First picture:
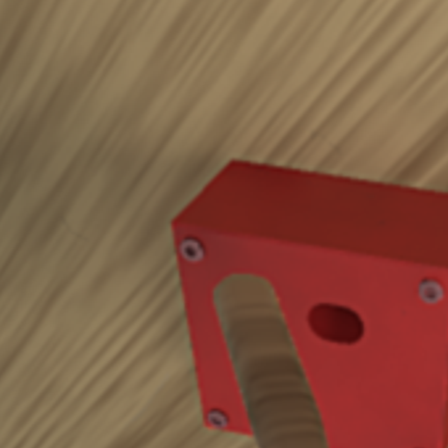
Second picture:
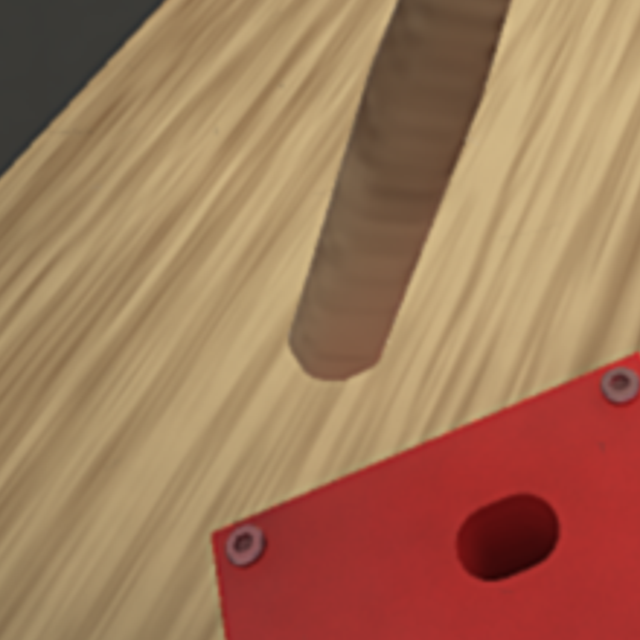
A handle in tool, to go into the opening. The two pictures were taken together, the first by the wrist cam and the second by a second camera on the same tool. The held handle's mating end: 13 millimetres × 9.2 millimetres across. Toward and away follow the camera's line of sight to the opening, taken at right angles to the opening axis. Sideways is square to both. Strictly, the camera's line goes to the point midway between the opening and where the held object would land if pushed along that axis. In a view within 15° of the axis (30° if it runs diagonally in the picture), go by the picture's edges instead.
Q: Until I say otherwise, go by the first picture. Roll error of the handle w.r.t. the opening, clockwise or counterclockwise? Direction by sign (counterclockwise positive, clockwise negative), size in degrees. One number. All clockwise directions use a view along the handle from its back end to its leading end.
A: -5
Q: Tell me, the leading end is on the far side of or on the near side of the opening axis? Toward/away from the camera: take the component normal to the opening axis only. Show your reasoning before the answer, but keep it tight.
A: The first picture: leading end at x=240, y=285, opening at x=335, y=324
The second picture: leading end at x=328, y=364, opening at x=507, y=536
Let g be the gap along the axis, d the offset away from the first picture's camera, and s the offset to the right in the first picture
s ≈ -22.6 mm
In the first picture it looks 3.7 mm out along the axis: 0.6 g + 0.79 d + 0.07 s = 3.7
In the second picture it looks 29.7 mm out along the axis: 0.46 g - 0.74 d - 0.48 s = 29.7
Solving: g = 23.3 mm, d = -11.0 mm
Final answer: Near side
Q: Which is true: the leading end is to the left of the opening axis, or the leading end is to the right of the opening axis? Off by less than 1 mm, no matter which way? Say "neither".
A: Left
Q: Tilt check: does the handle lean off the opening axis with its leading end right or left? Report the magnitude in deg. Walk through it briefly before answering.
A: Leading end at x=240, y=285
30 mm back along its center line: x=268, y=368
If it were straight, that would be at x=180, y=362
The difference has a component of 76.0 px right
At about 5.37 px/mm, that's 76.0 / 5.37 = 14.2 mm
Its back end leans asin(14.2 / 30) = 28° that way, so its leading end points left
Final answer: Left, 28°
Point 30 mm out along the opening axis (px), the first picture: x=295, y=394
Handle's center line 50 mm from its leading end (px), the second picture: x=436, y=54
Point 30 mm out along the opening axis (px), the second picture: x=457, y=420
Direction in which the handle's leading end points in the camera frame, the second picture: [-0.30, 0.77, 0.57]
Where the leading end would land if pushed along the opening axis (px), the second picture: x=377, y=450
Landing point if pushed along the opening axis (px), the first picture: x=277, y=236
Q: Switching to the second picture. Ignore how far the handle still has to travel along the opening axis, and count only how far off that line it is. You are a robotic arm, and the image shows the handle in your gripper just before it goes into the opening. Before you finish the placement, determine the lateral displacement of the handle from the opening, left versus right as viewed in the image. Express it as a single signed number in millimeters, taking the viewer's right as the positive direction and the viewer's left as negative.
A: -11.1 mm
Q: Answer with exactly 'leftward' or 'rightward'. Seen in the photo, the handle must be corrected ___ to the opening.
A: rightward
